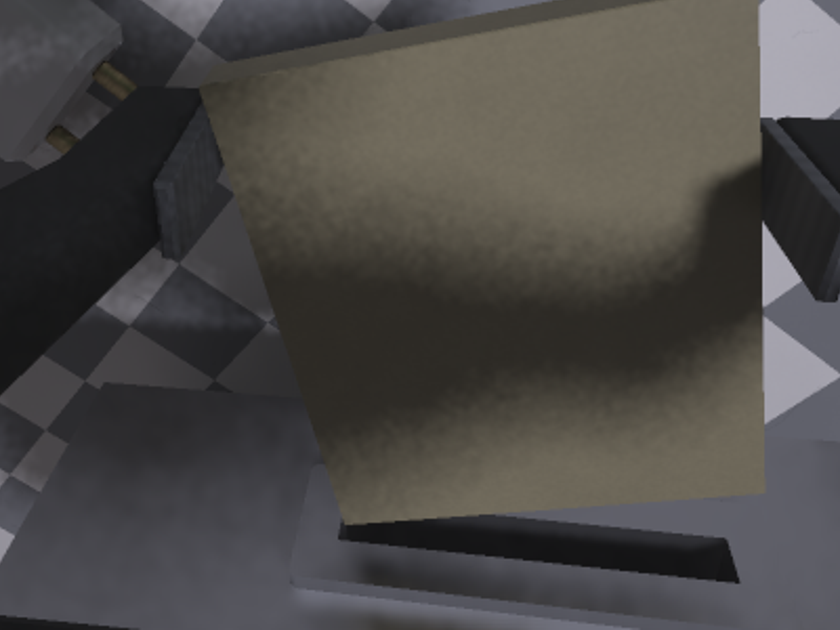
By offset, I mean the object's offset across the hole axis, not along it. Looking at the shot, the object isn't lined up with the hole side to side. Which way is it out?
Right
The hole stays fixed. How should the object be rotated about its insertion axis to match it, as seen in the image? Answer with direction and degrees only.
clockwise 3 degrees
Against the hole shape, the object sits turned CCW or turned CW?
CCW
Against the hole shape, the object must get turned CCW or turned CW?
CW
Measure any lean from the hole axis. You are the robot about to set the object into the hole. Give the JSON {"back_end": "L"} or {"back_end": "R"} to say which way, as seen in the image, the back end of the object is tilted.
{"back_end": "L"}
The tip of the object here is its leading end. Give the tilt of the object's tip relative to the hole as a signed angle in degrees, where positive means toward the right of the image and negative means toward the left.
+10°
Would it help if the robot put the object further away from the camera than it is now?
Yes
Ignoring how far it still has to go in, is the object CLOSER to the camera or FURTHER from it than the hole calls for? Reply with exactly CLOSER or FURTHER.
CLOSER
